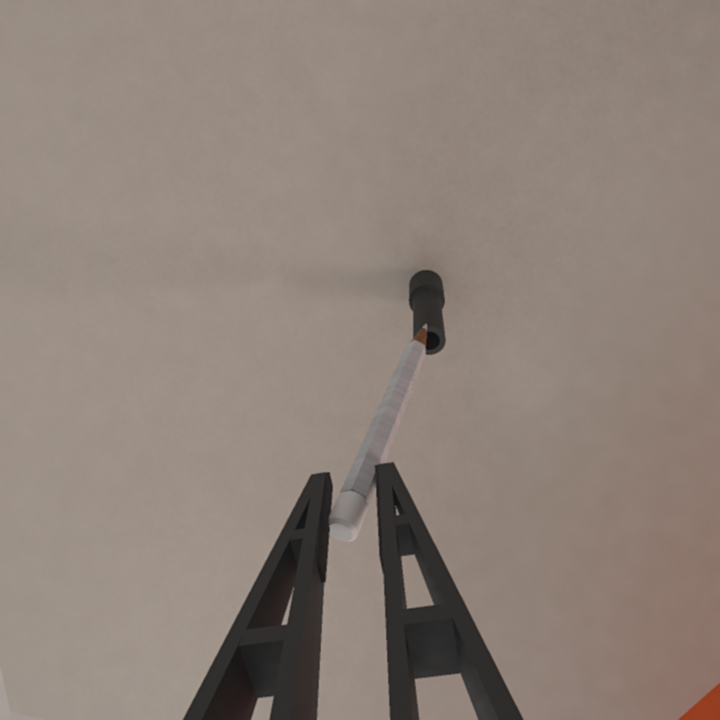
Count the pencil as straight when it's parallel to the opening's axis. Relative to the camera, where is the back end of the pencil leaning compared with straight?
Away from the camera
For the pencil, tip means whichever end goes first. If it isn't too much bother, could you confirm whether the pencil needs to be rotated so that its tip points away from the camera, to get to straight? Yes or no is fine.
Yes
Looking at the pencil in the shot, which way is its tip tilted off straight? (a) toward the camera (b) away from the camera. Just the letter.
a
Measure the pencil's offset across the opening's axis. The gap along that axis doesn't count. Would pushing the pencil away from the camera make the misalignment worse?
No
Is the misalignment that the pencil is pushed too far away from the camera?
No
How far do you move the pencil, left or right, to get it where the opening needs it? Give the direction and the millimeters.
0.9 mm right
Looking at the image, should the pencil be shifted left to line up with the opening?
No
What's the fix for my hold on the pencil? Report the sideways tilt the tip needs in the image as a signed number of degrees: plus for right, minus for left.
-12.7°
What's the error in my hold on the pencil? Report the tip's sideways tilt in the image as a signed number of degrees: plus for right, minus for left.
12.7°
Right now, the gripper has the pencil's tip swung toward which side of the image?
Right
